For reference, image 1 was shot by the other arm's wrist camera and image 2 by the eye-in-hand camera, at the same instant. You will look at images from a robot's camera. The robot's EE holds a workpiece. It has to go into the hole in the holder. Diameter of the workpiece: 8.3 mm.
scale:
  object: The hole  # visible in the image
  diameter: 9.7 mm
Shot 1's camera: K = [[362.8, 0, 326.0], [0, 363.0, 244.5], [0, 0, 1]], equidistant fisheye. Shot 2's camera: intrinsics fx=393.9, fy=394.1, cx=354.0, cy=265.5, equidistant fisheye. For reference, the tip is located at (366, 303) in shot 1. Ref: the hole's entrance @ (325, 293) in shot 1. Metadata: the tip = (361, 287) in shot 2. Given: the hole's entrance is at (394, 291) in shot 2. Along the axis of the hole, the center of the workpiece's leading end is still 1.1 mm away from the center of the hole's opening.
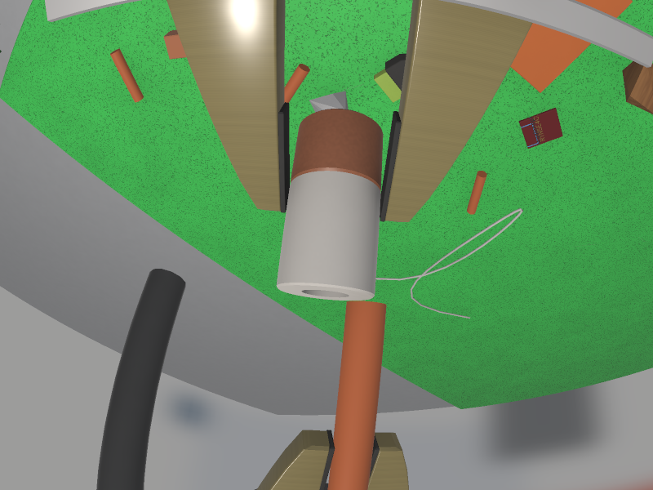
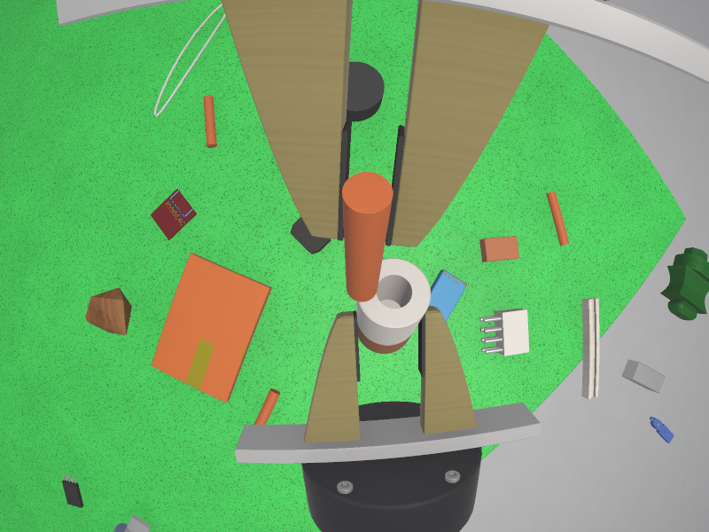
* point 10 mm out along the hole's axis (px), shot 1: (320, 342)
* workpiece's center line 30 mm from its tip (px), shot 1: (352, 445)
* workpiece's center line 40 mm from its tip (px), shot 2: (366, 207)
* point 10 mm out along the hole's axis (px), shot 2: (398, 277)
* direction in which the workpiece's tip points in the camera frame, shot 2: [0.00, 0.39, 0.92]
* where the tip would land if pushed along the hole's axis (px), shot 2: (361, 288)
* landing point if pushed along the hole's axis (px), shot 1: (366, 298)

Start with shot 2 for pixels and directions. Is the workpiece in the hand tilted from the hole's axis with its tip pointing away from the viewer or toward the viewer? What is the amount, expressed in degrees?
0 degrees
